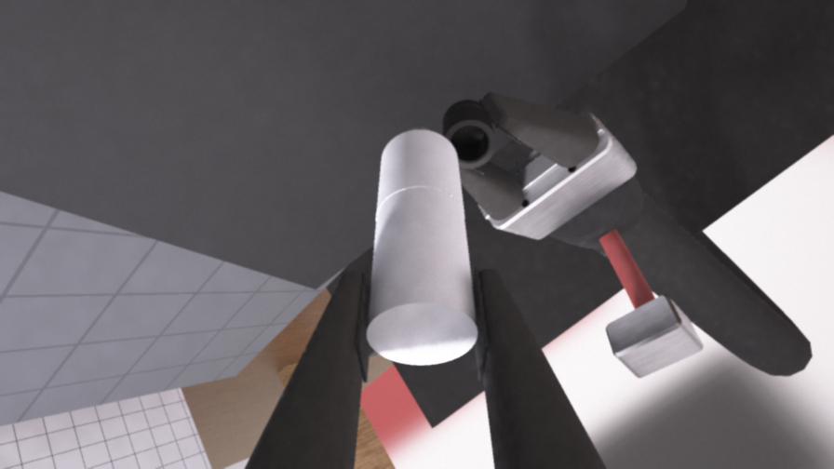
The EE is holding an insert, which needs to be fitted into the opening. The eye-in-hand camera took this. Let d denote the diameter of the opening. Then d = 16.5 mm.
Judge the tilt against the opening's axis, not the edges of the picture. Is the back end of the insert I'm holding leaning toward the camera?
No.

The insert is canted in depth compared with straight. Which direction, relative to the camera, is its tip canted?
Toward the camera

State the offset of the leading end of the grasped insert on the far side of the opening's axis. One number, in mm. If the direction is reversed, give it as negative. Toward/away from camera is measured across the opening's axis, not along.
-5.4

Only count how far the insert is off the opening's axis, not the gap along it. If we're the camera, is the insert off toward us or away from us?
toward us

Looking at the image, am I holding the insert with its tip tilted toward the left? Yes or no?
Yes

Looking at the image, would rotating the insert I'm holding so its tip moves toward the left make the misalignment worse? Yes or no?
Yes

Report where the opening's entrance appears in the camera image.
[469, 145]

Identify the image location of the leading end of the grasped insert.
[419, 141]

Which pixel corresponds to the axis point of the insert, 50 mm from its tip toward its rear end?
[420, 221]

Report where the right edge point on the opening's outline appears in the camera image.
[488, 144]

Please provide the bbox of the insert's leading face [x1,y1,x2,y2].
[403, 126, 435, 154]

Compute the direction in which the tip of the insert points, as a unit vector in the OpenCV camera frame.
[-0.01, -0.71, 0.70]

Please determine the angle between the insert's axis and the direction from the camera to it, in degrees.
32°

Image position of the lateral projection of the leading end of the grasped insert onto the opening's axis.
[470, 150]

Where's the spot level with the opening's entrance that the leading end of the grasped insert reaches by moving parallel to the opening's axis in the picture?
[419, 135]
